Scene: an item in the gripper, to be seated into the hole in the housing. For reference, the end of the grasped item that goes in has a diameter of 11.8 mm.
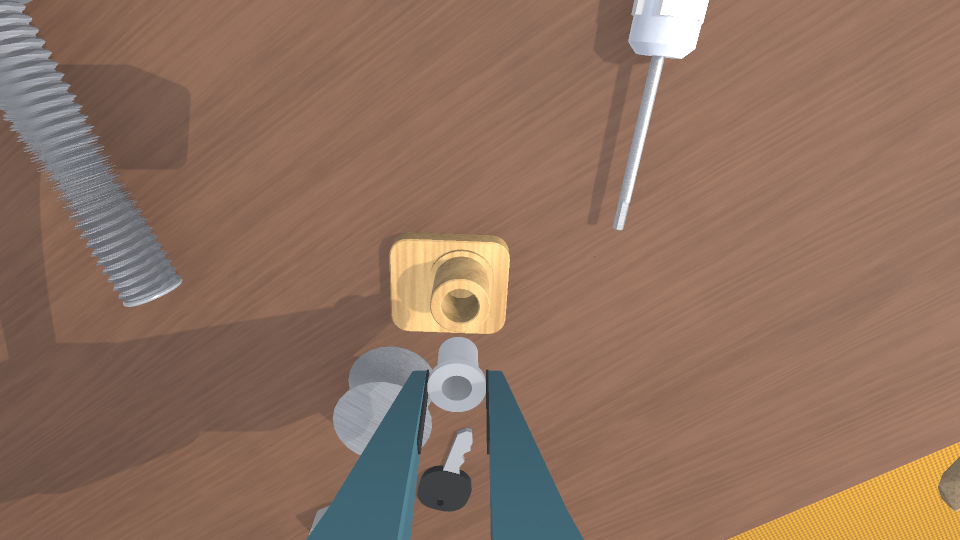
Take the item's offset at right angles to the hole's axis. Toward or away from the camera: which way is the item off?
Away from the camera

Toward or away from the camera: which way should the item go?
Toward the camera

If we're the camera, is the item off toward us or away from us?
away from us
